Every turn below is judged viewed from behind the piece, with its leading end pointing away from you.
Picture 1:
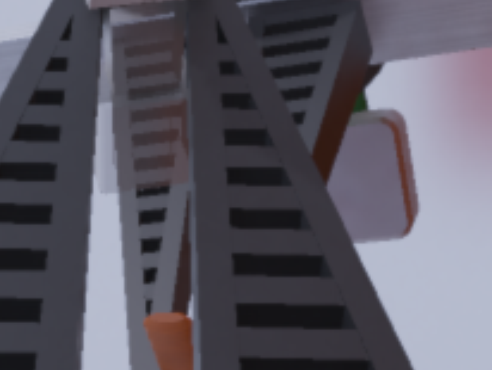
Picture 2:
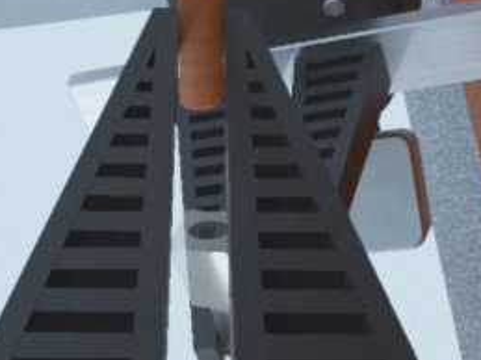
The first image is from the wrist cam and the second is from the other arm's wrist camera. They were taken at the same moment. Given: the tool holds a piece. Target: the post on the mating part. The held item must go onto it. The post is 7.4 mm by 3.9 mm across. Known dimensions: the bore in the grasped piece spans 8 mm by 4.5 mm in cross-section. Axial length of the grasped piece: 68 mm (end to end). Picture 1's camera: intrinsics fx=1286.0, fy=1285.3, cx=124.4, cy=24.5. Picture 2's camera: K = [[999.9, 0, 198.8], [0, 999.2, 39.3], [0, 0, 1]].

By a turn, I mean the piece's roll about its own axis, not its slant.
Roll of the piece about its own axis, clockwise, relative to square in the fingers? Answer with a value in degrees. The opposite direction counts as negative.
-13
